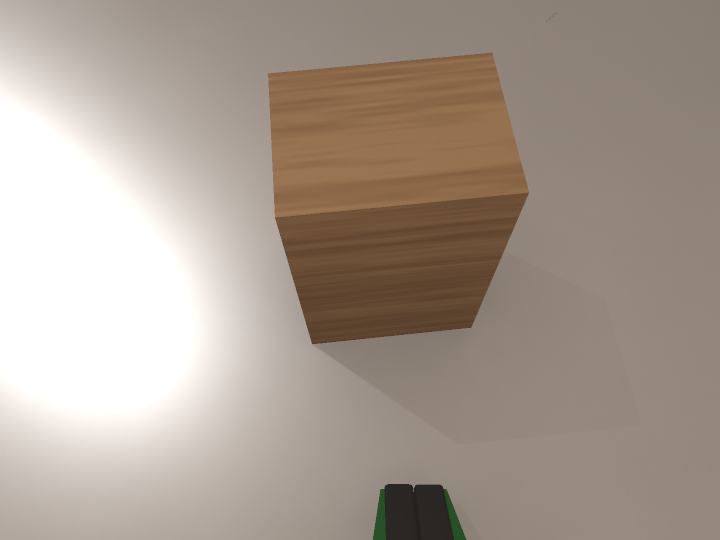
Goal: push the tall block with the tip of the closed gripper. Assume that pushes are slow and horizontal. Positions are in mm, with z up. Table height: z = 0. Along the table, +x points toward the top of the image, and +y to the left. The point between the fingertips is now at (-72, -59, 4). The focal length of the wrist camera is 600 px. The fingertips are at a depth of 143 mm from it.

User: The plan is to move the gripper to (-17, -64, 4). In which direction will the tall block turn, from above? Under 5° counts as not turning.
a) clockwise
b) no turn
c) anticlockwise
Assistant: c

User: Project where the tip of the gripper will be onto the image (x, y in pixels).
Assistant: (425, 299)
